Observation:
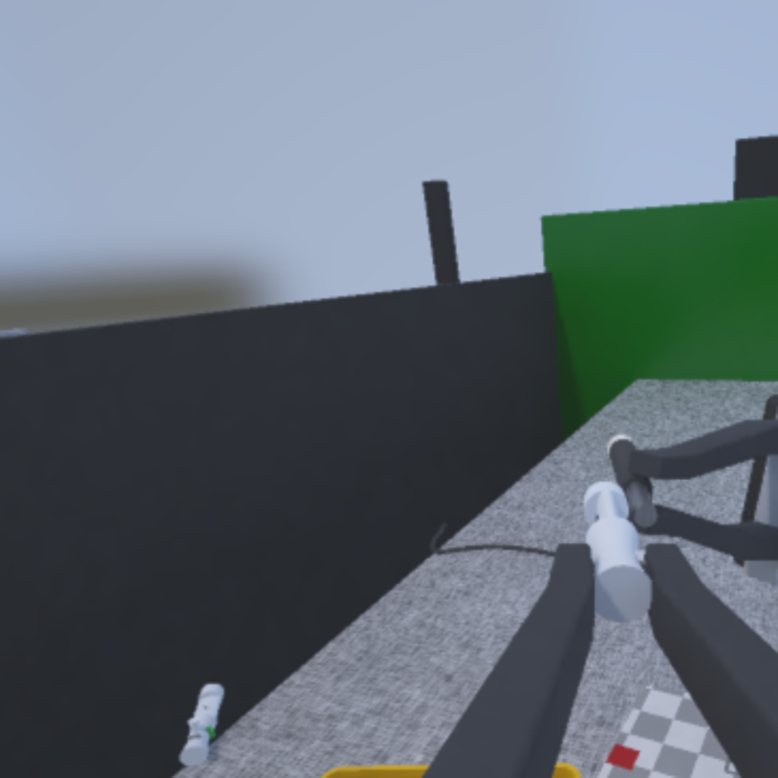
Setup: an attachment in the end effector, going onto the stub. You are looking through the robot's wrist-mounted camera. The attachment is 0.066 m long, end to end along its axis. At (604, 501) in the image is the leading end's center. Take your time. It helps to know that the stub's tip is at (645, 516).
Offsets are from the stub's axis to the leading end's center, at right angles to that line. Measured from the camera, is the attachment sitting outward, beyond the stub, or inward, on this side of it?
Inward
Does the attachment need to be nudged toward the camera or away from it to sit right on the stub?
Away from it
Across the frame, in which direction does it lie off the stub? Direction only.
left
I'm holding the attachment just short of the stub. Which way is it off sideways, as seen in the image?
Left.
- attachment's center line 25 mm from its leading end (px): (609, 528)
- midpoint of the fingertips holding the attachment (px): (617, 570)
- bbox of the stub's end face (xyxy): [634, 505, 657, 527]
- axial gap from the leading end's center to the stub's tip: 1.5 mm
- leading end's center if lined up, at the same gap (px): (646, 517)
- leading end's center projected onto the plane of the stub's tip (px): (604, 499)
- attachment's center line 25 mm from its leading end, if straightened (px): (609, 528)
